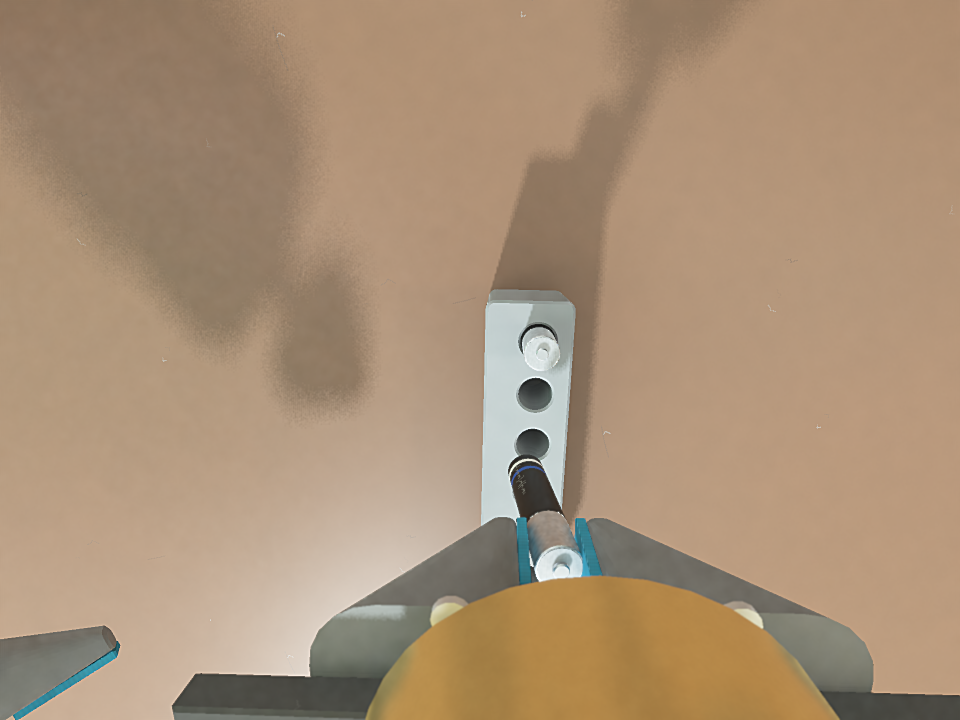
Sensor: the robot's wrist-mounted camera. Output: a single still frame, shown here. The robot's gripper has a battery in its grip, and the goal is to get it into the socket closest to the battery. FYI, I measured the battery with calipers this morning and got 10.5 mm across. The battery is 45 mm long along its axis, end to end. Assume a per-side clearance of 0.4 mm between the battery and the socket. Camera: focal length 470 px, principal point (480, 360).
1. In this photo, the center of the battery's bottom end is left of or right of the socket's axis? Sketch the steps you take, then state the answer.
Tip at (525, 470), socket at (532, 444)
Gap along the axis ≈ 20.4 mm
Pushed straight in, it lands at (522, 441)
Its miss has a component of 9.7 px left
Scale that way ≈ 2.94 px/mm
Offset = 9.7 / 2.94 = 3.3 mm
Answer: left
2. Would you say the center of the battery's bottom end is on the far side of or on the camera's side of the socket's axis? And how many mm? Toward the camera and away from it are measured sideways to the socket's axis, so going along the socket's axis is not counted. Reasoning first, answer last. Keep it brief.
Tip at (525, 470), socket at (532, 444)
Gap along the axis ≈ 20.4 mm
Pushed straight in, it lands at (522, 441)
Its miss has a component of 4.4 px towards the camera
Scale that way ≈ 2.71 px/mm
Offset = 4.4 / 2.71 = 1.6 mm
Answer: 1.6 mm to the camera's side
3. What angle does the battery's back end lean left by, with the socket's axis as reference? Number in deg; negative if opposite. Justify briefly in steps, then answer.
Tip at (525, 470)
30 mm back along its center line: (546, 529)
If it were straight, that would be at (530, 530)
The difference has a component of 15.6 px right
At about 4.23 px/mm, that's 15.6 / 4.23 = 3.7 mm
Its back end leans asin(3.7 / 30) = 7° that way, so its tip points left
Answer: -7
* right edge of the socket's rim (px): (549, 443)
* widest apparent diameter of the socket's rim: 33 px
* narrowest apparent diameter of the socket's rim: 30 px
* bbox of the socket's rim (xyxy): [516, 429, 549, 459]
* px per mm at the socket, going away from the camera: 2.7
